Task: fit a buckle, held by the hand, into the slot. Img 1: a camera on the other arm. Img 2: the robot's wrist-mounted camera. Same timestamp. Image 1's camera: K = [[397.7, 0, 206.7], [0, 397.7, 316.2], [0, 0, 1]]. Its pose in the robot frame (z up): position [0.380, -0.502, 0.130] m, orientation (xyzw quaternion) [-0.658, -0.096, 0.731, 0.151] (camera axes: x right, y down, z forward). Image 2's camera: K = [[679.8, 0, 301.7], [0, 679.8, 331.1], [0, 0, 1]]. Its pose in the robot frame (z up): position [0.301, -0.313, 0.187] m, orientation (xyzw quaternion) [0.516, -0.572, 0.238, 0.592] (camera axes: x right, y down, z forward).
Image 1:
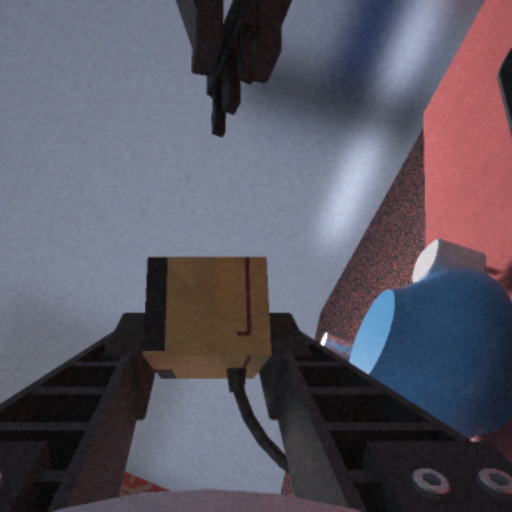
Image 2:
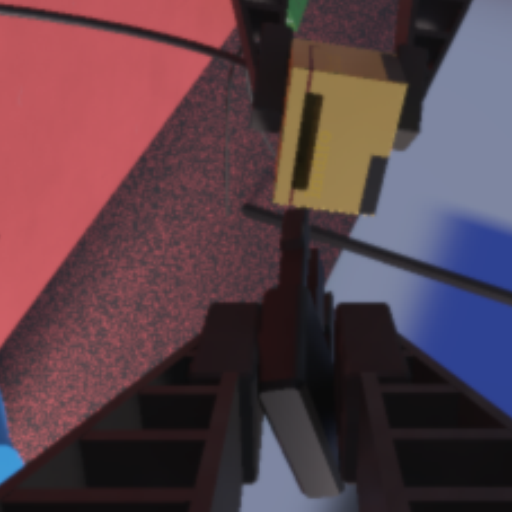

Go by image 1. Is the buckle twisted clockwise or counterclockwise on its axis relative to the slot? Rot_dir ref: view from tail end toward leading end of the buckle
Counterclockwise
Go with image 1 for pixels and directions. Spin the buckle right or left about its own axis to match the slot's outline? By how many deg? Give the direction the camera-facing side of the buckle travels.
Left, 22 deg
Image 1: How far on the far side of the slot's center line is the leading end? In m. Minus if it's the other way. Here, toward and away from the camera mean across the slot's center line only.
-0.003
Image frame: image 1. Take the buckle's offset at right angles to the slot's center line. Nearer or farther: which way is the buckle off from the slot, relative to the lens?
Nearer
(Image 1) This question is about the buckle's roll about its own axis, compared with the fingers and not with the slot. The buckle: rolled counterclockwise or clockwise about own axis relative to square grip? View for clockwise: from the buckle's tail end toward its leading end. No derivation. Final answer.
Counterclockwise
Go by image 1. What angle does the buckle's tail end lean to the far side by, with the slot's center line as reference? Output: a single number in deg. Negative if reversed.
9
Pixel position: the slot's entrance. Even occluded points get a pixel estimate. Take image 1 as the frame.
(234, 285)
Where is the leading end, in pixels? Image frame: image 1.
(231, 107)
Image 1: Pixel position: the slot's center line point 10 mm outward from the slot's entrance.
(233, 253)
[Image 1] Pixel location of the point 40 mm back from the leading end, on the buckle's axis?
(230, 34)
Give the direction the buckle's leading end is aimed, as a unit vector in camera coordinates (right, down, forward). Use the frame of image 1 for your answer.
[-0.01, 0.90, -0.44]
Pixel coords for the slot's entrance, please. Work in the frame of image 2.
(306, 143)
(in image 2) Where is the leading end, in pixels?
(310, 257)
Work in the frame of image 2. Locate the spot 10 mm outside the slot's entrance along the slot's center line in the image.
(306, 160)
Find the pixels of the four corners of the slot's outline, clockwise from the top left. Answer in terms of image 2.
(305, 91), (324, 94), (307, 191), (290, 189)
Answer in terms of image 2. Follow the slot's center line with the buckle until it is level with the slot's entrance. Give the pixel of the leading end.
(307, 132)
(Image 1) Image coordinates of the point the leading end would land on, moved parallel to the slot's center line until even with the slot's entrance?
(235, 280)
